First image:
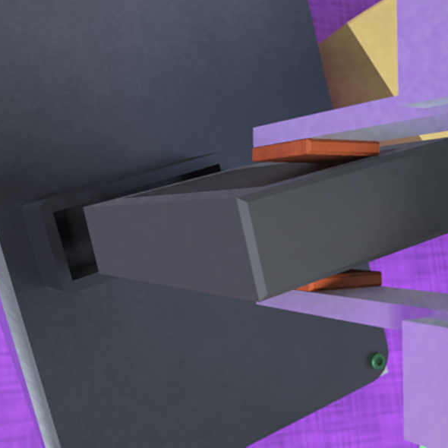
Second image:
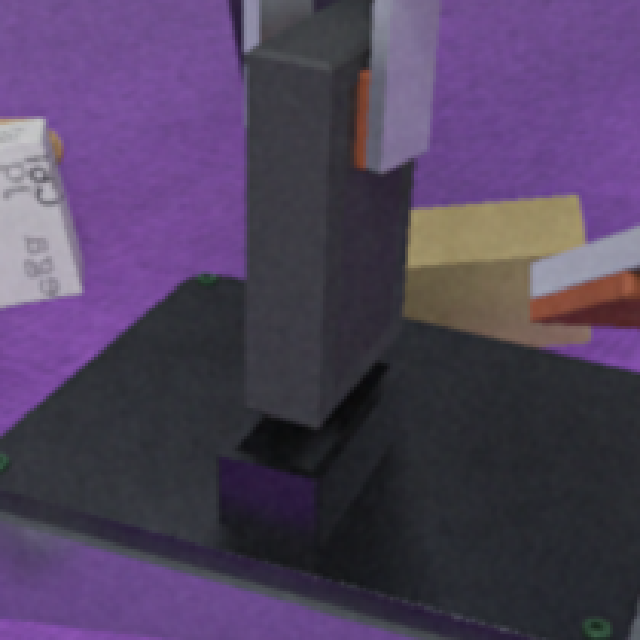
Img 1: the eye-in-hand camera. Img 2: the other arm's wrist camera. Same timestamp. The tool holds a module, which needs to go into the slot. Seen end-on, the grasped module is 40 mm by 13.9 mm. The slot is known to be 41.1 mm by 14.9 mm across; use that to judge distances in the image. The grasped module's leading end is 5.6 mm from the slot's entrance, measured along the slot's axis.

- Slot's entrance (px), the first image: [149, 219]
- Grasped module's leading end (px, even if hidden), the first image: [175, 216]
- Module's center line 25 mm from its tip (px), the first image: [234, 215]
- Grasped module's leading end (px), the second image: [328, 370]
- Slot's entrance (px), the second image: [317, 404]
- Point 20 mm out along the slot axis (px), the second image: [321, 308]
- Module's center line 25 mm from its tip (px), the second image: [333, 245]
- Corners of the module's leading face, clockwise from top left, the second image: [339, 320], [396, 334], [315, 427], [252, 410]
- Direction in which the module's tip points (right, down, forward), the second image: [-0.09, 0.80, 0.59]
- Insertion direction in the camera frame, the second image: [-0.09, 0.80, 0.59]
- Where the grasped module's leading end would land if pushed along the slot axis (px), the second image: [327, 396]
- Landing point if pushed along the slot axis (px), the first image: [164, 216]

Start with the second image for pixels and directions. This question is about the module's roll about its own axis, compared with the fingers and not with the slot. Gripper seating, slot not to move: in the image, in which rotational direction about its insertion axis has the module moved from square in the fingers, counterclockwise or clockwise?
Counterclockwise

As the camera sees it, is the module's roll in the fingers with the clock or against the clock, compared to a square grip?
against the clock

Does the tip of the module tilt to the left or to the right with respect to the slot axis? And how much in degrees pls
0°

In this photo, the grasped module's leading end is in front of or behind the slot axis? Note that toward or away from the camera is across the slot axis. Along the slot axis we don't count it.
Behind

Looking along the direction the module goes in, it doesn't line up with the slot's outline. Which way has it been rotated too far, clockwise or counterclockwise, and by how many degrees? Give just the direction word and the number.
clockwise 2

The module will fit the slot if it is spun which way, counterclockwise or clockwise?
counterclockwise
